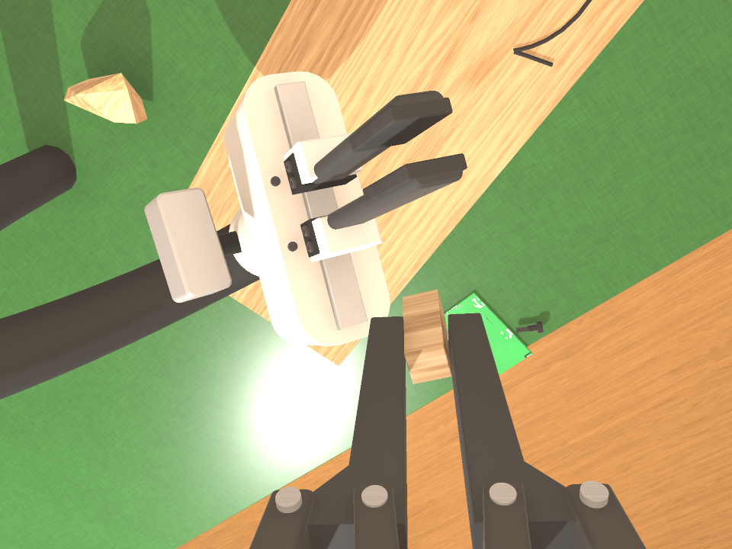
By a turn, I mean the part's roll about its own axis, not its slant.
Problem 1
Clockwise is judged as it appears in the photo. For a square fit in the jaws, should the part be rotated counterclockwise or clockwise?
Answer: clockwise
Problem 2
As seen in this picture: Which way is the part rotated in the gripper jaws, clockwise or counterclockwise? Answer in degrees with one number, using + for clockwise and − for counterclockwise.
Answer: -12
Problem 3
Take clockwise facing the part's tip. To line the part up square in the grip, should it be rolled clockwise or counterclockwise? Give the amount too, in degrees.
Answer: counterclockwise, 12 degrees
